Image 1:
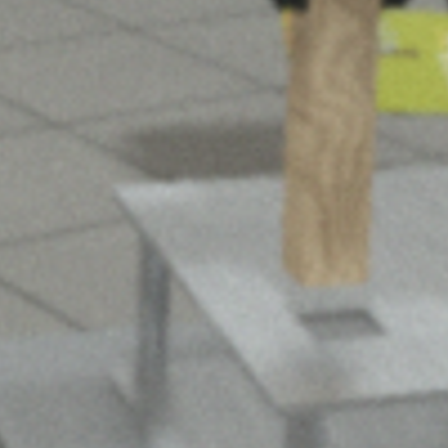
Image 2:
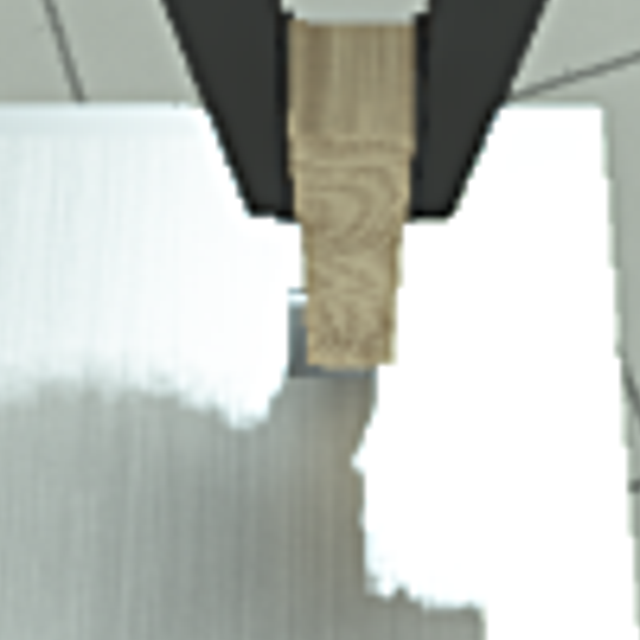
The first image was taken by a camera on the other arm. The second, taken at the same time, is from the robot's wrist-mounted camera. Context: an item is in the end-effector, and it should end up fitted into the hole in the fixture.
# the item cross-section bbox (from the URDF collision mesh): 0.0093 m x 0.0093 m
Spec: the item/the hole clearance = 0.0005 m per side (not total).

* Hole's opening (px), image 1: (342, 324)
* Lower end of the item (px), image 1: (324, 275)
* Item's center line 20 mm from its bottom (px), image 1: (330, 132)
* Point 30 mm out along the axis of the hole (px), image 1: (354, 114)
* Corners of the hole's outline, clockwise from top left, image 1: (294, 314), (365, 307), (390, 335), (318, 342)
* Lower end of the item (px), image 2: (353, 324)
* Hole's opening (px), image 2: (331, 332)
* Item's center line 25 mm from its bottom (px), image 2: (352, 249)
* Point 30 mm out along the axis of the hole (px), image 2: (328, 227)
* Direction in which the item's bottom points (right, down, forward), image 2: [0.00, 0.44, 0.90]
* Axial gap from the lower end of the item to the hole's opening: 6.8 mm
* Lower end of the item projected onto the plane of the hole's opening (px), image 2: (352, 345)
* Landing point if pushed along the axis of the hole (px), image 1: (321, 322)

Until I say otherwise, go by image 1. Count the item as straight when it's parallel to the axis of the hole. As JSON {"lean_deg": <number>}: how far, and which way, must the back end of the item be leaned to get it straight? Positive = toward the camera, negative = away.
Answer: {"lean_deg": 3}

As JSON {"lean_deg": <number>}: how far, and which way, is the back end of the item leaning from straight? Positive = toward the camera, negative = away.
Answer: {"lean_deg": -3}

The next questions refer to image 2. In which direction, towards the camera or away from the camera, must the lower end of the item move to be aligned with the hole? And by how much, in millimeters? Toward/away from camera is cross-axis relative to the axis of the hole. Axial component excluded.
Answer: Away, 1.6 mm

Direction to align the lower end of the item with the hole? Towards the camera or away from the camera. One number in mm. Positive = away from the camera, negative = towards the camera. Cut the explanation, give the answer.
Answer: +1.6

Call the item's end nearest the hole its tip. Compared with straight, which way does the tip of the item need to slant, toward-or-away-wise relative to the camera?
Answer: Toward the camera
